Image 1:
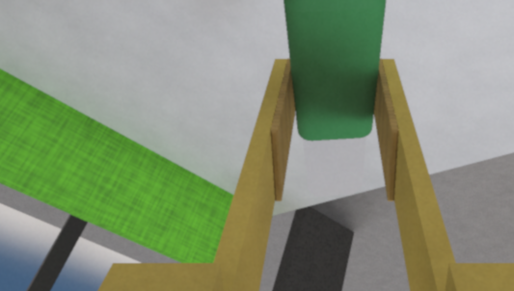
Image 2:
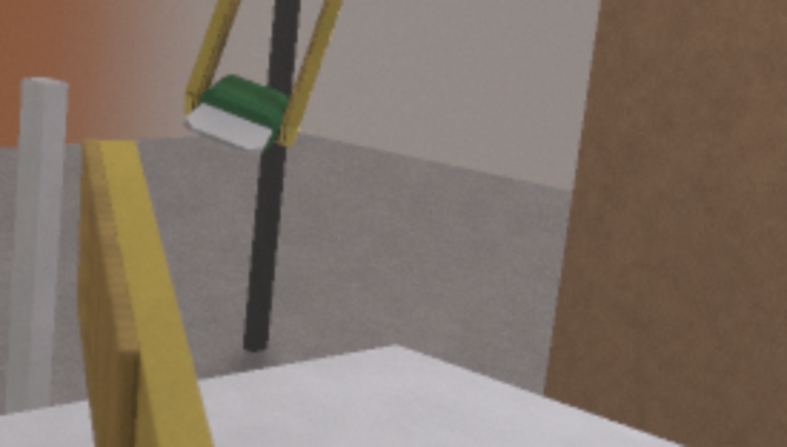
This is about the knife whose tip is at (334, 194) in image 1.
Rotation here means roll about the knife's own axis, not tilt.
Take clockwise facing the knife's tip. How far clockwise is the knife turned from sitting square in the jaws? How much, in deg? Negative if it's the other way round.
+4
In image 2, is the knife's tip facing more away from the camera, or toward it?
Toward
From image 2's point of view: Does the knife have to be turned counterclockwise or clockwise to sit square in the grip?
Counterclockwise
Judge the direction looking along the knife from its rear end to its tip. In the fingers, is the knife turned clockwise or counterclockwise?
Counterclockwise
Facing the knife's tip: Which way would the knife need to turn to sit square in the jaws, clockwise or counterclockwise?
Counterclockwise
